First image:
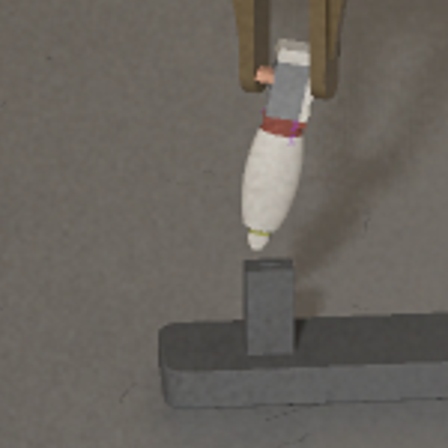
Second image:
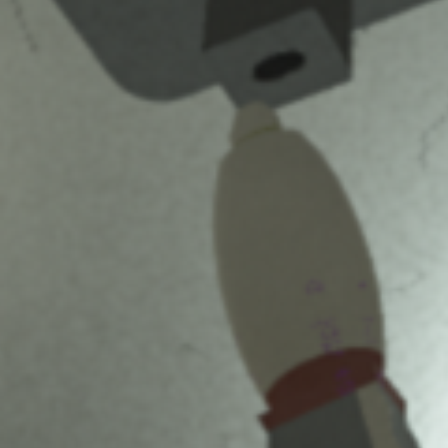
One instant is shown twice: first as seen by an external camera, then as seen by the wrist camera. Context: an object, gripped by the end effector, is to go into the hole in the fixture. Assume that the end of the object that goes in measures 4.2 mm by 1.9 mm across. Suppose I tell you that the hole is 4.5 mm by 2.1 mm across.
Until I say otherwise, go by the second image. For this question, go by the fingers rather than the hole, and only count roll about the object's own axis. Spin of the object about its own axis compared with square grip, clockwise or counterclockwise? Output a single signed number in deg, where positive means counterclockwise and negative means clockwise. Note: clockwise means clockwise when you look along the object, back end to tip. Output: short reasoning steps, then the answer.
Across its tip, its midline runs from [235, 116] to [261, 102]
Square in the fingers, that would run from [234, 112] to [262, 106]
So it's rolled about 24° counterclockwise
So: 24

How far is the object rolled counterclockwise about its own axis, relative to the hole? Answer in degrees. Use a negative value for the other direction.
-1

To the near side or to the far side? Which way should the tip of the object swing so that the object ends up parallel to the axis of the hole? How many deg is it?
far side, 2°

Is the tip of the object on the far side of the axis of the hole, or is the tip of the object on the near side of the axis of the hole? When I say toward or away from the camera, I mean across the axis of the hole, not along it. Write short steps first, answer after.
The second image: tip at [248, 109], hole at [277, 66]
The first image: tip at [256, 248], hole at [268, 264]
Let g be the gap along the axis, d the offset away from the second image's camera, and s the offset to the right in the second image
s ≈ -2.0 mm
In the second image it looks 3.2 mm out along the axis: 0.63 g + 0.78 d + 0.01 s = 3.2
In the first image it looks 3.3 mm out along the axis: 0.95 g - 0.29 d - 0.14 s = 3.3
Solving: g = 3.6 mm, d = 1.3 mm
So: far side

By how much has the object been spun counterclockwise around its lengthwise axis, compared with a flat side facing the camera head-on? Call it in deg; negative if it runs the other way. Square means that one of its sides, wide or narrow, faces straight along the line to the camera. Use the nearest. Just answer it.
15

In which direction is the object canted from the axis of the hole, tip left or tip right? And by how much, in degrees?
left, 13°

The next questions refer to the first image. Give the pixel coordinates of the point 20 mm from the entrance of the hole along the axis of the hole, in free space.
[268, 168]

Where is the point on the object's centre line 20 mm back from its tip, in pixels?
[275, 158]

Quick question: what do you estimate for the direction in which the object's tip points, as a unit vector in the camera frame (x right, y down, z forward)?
[-0.20, 0.89, 0.41]

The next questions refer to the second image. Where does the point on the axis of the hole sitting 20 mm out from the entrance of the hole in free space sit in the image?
[269, 256]

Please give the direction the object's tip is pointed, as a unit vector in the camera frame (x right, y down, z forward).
[-0.21, -0.81, 0.55]

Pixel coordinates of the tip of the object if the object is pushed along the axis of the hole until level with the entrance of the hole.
[250, 78]

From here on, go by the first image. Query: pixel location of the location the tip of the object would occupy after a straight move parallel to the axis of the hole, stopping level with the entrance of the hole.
[256, 265]

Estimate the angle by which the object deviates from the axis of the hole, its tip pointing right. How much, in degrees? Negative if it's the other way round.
-11

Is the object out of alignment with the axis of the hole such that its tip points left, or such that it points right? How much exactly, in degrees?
left, 11°

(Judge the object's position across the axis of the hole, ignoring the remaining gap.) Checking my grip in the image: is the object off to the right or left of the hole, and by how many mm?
Left, 2.4 mm
